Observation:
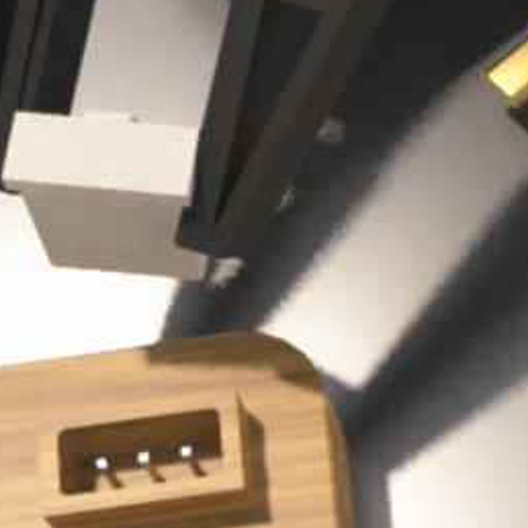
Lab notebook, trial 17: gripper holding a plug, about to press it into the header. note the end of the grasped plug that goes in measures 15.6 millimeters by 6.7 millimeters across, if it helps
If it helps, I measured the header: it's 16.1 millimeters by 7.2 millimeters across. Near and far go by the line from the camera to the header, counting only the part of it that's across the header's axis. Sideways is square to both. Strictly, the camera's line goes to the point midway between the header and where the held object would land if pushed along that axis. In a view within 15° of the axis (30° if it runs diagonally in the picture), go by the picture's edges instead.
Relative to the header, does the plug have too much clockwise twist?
Yes.
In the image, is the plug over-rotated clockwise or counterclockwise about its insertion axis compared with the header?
clockwise
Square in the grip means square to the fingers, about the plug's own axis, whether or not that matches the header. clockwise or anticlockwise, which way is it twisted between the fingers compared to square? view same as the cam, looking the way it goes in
anticlockwise
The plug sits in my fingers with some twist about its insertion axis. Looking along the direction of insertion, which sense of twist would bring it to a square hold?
Clockwise
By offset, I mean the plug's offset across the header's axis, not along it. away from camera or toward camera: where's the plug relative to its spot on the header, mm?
away from camera, 19.8 mm
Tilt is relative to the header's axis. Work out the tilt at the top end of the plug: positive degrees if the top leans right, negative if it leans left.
+5°
